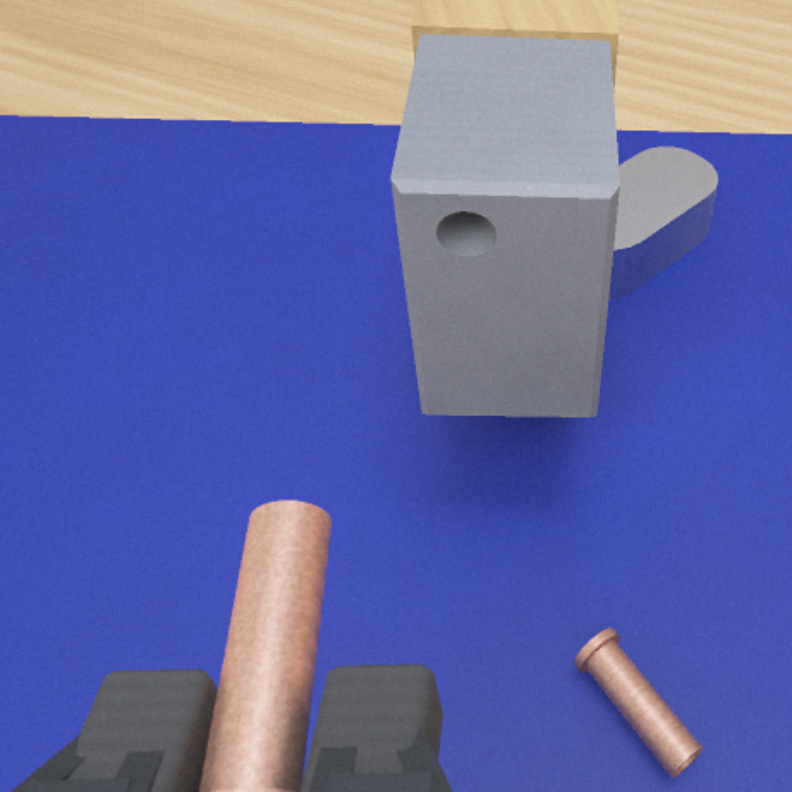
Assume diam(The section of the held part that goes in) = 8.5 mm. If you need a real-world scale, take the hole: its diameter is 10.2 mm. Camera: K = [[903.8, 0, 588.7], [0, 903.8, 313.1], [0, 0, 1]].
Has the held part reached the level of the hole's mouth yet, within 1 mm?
no
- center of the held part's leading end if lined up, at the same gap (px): (428, 591)
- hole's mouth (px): (466, 234)
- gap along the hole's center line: 64.4 mm

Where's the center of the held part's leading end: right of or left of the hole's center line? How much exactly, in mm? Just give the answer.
16.4 mm left

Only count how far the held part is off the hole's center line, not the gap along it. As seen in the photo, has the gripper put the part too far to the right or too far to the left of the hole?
It has put it too far to the left.
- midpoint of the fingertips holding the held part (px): (279, 694)

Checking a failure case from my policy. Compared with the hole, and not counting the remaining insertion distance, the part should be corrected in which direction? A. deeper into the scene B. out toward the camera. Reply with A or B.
A
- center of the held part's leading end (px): (291, 521)
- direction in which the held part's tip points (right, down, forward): [-0.09, -0.73, 0.68]

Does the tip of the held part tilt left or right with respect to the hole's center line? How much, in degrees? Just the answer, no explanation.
4° left

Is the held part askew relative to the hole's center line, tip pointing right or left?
left
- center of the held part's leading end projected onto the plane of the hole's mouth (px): (375, 155)
